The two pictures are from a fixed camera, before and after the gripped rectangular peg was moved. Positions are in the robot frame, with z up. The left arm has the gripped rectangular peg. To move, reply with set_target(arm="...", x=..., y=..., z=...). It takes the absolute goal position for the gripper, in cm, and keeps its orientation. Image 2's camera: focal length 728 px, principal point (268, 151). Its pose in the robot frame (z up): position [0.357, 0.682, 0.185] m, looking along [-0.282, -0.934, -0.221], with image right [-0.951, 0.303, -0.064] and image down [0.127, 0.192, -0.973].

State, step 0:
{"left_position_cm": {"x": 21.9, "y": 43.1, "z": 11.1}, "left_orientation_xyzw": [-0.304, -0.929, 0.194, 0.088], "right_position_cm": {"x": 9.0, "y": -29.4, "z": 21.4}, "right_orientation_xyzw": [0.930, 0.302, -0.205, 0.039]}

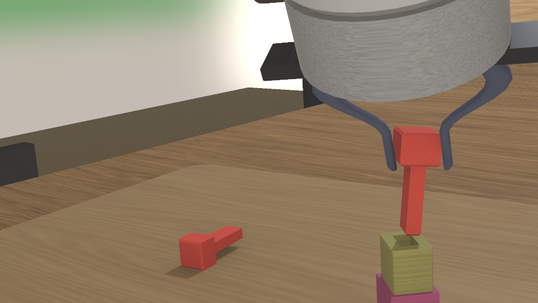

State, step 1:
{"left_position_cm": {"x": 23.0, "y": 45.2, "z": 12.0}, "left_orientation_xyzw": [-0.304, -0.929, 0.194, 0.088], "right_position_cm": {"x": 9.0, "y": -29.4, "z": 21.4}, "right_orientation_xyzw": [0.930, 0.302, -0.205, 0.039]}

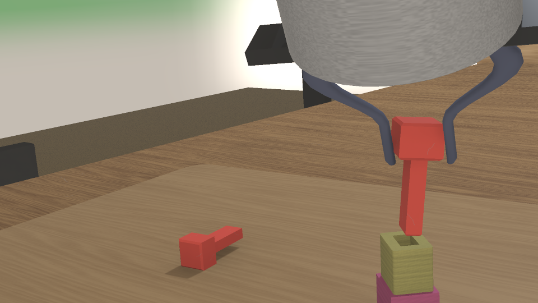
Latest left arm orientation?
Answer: [-0.304, -0.929, 0.194, 0.088]
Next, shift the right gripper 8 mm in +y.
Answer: set_target(arm="right", x=9.0, y=-28.6, z=21.4)
